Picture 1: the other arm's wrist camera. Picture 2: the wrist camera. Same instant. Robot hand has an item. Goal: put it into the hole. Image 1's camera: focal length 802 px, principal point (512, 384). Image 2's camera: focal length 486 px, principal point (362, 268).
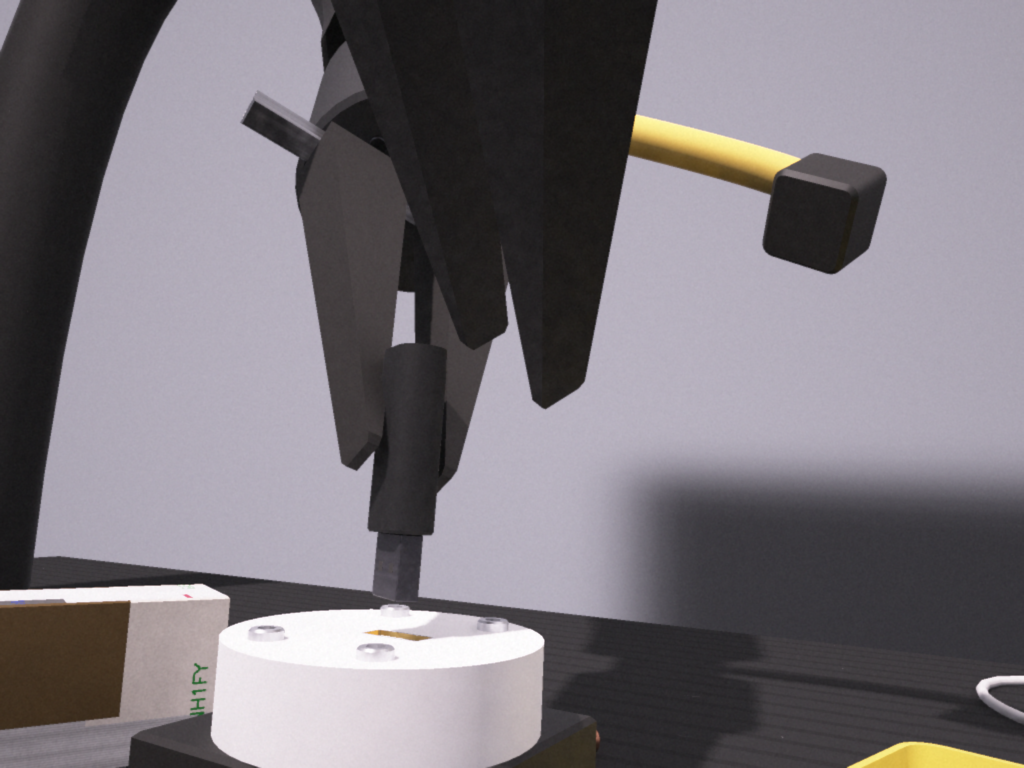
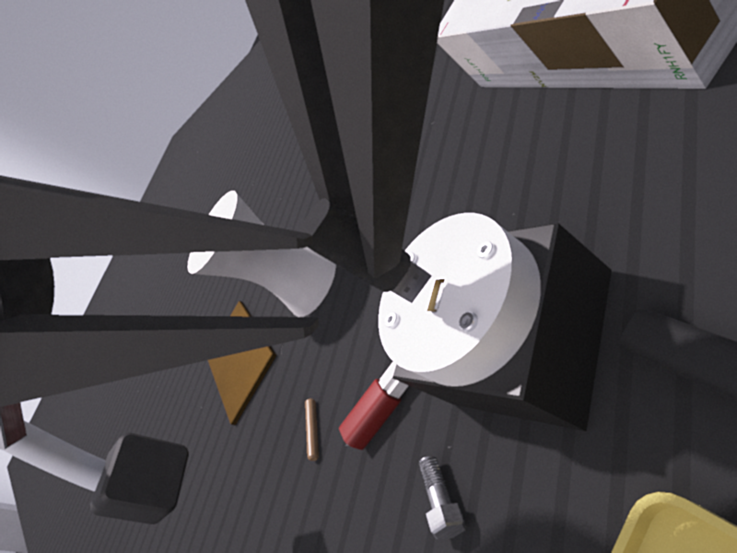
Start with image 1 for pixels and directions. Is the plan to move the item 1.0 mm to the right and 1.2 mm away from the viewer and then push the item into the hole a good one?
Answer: Not yet. Swing the item's tail end 2° toward the viewer, pivoting on its tip. Roll it 30° anticlockwise, as seen from its tail end. Then make that move, and guide it straight in.

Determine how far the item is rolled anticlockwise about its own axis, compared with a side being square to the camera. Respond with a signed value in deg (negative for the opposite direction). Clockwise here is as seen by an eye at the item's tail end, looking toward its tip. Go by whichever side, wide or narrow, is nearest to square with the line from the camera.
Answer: 23
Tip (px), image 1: (394, 598)
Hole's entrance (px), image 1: (397, 635)
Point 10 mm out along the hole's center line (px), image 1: (400, 580)
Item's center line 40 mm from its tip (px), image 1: (412, 388)
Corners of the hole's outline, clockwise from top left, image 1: (361, 633), (379, 629), (433, 637), (416, 641)
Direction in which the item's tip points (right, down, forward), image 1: [-0.06, 0.98, -0.17]
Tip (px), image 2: (419, 287)
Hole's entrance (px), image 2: (435, 295)
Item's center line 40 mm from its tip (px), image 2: (332, 232)
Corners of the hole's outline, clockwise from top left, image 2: (435, 278), (445, 278), (436, 312), (425, 312)
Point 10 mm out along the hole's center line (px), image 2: (416, 283)
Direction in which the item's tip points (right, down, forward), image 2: [0.71, 0.43, 0.56]
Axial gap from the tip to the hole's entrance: 6.9 mm
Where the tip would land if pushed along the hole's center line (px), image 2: (432, 295)
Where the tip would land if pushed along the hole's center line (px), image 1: (392, 636)
